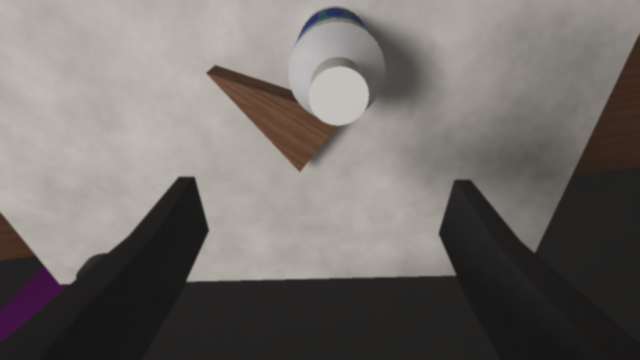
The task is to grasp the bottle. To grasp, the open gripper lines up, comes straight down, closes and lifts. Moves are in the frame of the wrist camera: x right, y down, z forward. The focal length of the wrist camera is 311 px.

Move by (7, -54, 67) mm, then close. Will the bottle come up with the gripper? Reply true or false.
true

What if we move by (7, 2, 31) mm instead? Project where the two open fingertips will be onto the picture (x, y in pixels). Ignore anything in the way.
(247, 205) and (432, 207)

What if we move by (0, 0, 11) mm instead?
(213, 203) and (433, 206)

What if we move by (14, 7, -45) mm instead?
(186, 266) and (628, 272)

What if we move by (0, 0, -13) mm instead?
(184, 209) and (465, 213)

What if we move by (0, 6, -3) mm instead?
(199, 225) and (449, 229)

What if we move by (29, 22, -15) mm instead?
(286, 291) and (572, 295)

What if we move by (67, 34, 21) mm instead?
(395, 287) and (597, 290)
